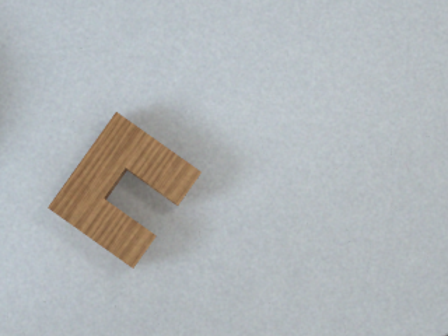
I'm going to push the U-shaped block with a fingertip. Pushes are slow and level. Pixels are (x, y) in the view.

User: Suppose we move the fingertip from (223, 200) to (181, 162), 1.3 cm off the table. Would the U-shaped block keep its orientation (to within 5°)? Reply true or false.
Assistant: false
